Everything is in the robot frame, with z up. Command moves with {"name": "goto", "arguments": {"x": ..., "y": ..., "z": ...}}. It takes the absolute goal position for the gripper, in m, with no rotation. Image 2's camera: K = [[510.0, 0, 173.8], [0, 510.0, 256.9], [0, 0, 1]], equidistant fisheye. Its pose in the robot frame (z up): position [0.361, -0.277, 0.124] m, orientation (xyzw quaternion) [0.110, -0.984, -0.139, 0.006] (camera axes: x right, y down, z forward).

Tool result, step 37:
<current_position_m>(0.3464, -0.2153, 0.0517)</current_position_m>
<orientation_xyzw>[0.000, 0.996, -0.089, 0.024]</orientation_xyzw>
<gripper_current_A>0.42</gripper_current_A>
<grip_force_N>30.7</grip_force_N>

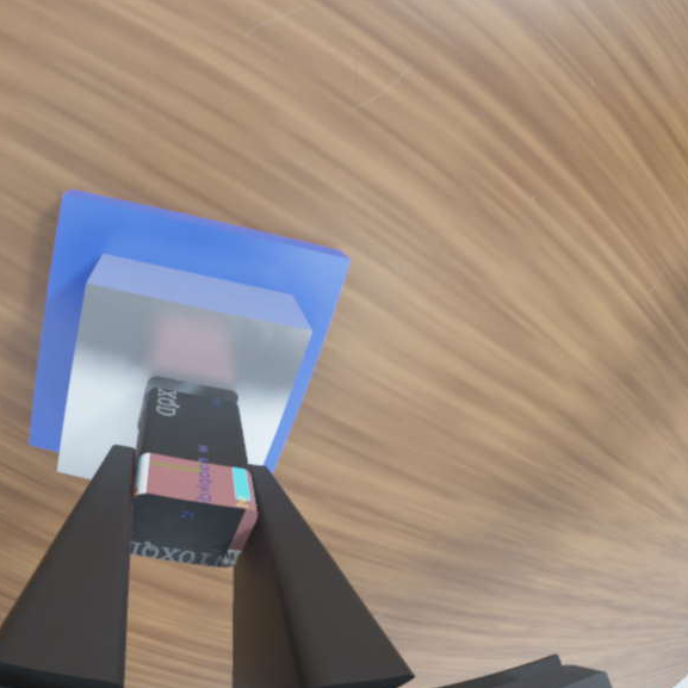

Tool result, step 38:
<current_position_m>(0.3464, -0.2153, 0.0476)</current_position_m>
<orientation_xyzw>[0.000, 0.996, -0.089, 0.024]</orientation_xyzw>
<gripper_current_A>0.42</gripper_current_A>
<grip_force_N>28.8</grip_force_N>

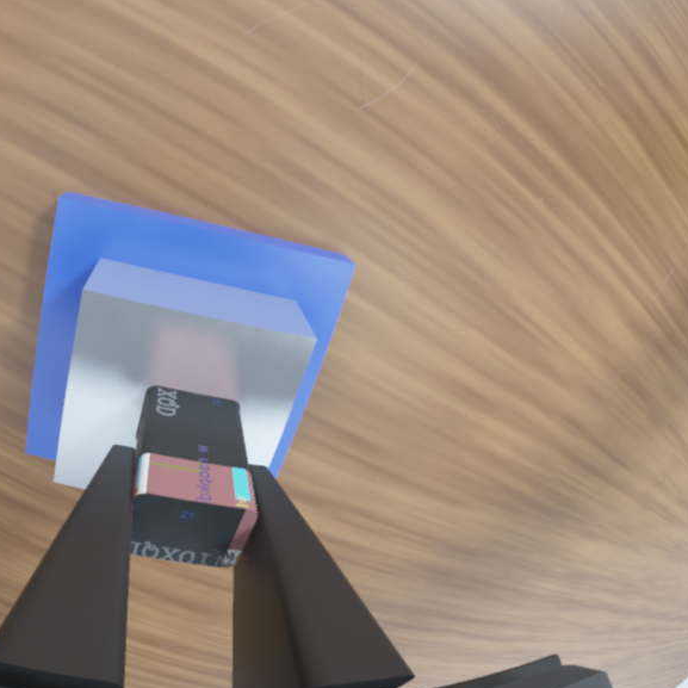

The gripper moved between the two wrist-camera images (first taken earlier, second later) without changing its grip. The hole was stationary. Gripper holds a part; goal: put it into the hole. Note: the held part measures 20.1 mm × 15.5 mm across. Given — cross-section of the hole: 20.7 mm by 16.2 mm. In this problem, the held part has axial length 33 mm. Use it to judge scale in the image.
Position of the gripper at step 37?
(0.3464, -0.2153, 0.0517)

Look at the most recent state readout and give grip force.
28.8 N

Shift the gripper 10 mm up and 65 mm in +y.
{"name": "goto", "arguments": {"x": 0.3464, "y": -0.1503, "z": 0.0576}}
